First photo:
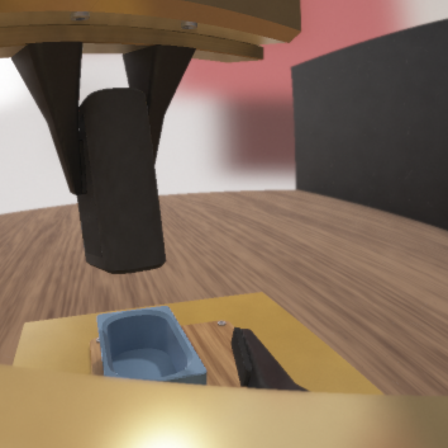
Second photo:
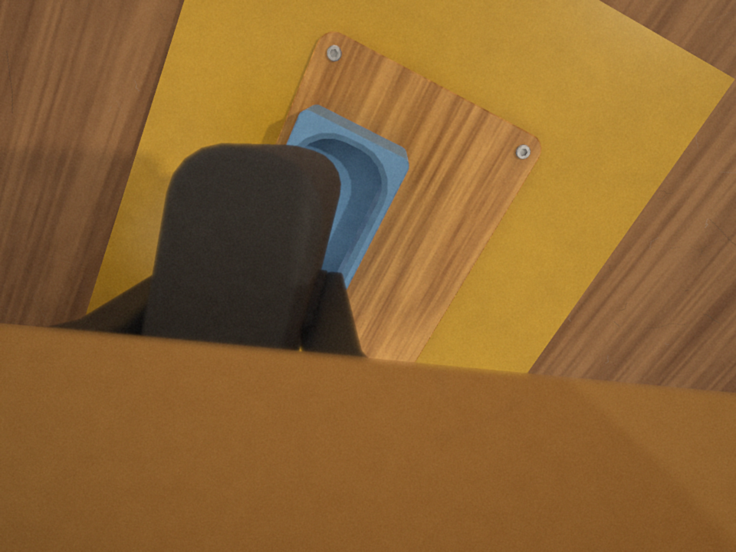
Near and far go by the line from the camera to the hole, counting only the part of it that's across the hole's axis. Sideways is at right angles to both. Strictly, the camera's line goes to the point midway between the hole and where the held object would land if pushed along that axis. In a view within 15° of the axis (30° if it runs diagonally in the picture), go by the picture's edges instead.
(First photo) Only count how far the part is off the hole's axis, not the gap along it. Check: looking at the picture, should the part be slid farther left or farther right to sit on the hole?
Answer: Farther right

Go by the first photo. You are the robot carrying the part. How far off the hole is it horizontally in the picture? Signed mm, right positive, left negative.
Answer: -4.9 mm

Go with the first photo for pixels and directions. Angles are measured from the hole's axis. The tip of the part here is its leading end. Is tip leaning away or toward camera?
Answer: toward

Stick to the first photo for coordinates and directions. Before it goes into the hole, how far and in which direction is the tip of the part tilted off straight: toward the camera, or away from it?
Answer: 8° toward the camera

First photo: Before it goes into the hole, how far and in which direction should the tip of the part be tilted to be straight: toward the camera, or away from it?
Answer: 8° away from the camera

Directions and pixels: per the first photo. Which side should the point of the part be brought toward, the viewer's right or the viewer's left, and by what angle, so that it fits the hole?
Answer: The viewer's left, 2°

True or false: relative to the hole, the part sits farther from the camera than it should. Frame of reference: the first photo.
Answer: True

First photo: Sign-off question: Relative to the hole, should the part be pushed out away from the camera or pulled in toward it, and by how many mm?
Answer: In toward the camera, 2.2 mm

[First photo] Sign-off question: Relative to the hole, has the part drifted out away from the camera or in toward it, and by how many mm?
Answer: Out away from the camera, 2.2 mm
